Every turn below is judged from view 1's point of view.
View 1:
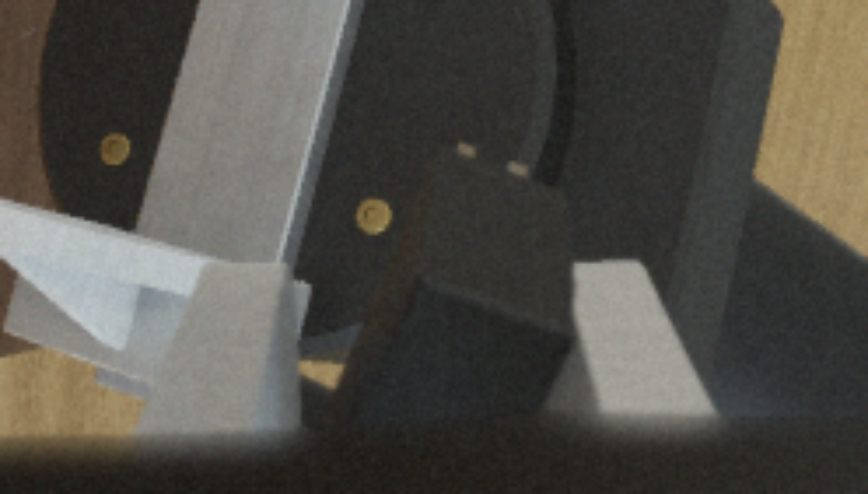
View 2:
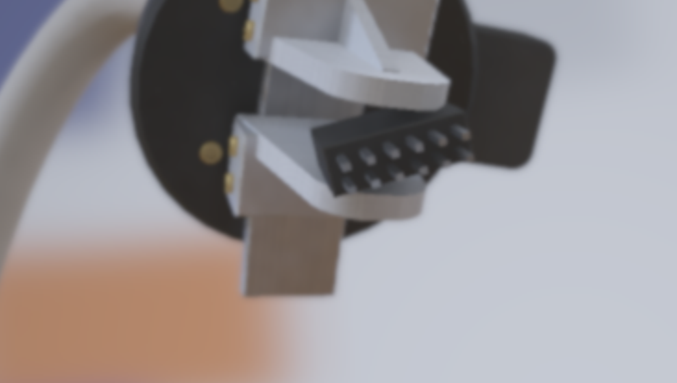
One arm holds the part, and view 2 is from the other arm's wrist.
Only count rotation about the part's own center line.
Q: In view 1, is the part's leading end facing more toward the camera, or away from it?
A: Away
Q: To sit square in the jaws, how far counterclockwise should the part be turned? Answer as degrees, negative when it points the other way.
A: +21
